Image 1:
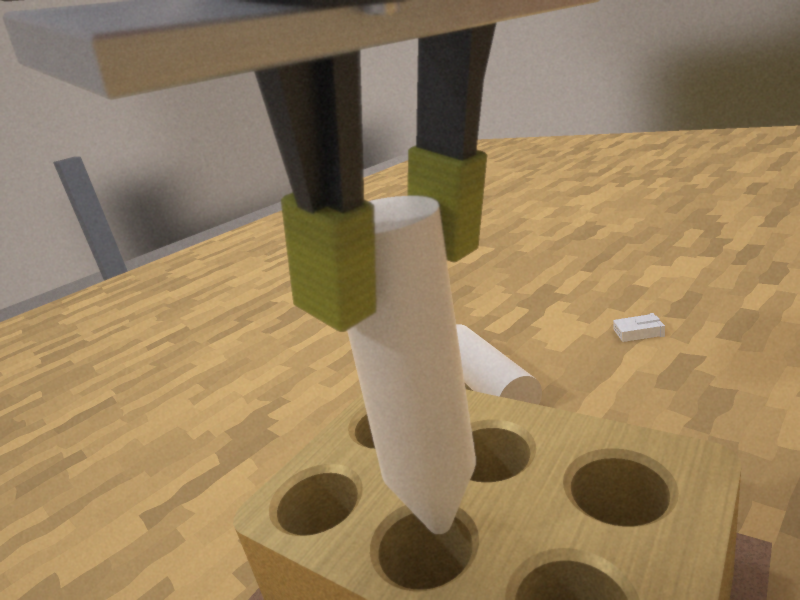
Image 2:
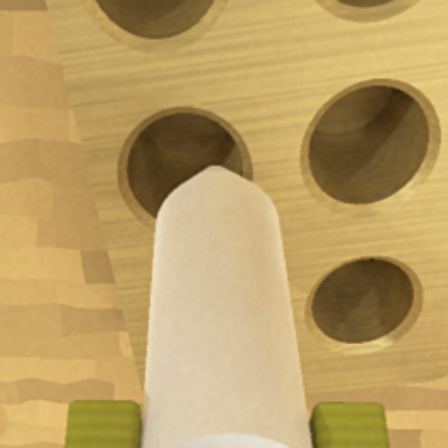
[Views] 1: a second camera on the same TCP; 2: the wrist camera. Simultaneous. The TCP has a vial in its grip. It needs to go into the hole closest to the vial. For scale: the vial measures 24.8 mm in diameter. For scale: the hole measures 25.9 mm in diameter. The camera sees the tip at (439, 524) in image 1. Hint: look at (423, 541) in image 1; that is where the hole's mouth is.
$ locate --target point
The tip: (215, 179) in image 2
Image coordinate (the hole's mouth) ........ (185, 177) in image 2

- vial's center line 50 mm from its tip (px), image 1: (410, 374)
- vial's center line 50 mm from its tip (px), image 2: (220, 317)
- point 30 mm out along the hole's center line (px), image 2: (183, 249)
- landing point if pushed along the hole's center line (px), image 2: (215, 178)
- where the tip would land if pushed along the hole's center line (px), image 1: (439, 525)
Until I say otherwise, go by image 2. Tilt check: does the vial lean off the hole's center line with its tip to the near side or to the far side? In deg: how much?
near side, 1°
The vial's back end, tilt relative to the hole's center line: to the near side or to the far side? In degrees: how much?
far side, 1°
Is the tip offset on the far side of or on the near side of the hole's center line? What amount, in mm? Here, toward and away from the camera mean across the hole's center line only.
far side, 1 mm
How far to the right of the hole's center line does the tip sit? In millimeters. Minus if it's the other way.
7
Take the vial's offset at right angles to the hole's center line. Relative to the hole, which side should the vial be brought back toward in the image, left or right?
Left
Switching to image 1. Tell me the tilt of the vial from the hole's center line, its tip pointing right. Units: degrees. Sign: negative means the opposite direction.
-1
